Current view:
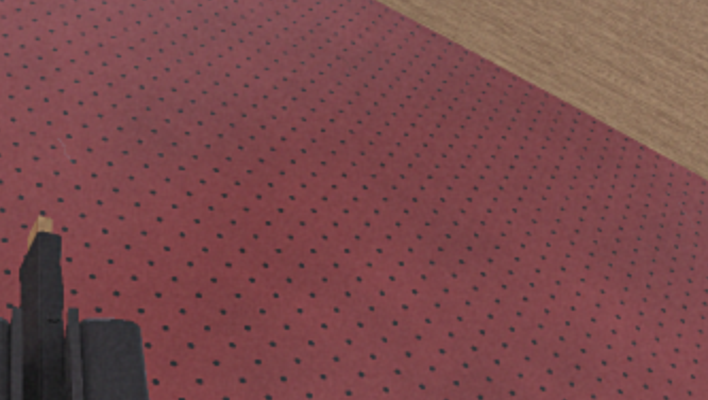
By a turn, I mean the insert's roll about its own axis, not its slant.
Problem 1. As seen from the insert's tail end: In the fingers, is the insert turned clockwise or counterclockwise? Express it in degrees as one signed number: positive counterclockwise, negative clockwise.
-17

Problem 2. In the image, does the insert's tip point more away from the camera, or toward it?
Away

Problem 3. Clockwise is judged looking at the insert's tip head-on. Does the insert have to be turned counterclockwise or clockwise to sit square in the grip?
Clockwise
